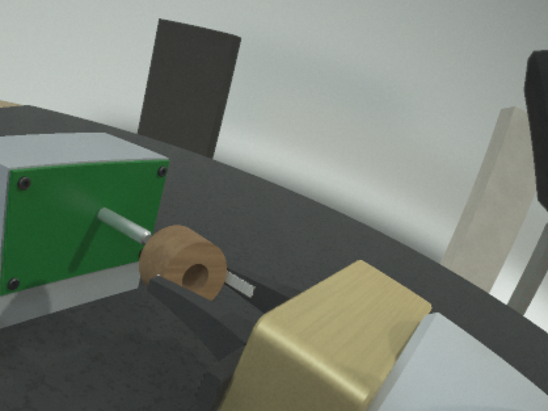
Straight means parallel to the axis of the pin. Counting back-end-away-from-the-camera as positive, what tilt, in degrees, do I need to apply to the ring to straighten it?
18 degrees

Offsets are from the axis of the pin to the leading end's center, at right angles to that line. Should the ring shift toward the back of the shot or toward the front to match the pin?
Toward the back

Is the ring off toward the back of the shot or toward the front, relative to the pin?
Toward the front

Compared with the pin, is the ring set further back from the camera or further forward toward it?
Further forward
